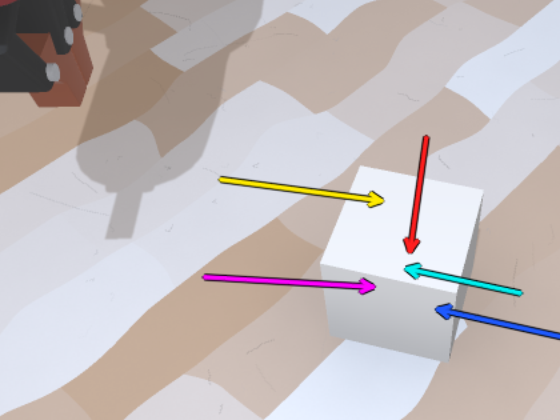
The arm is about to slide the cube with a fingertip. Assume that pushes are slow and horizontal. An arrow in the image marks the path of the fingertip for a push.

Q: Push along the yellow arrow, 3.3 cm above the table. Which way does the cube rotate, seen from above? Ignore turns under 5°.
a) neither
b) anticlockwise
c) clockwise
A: c

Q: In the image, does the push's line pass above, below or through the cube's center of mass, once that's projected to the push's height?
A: Above it

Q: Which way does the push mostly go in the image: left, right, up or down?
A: right

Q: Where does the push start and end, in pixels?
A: From [221, 179] to [381, 200]
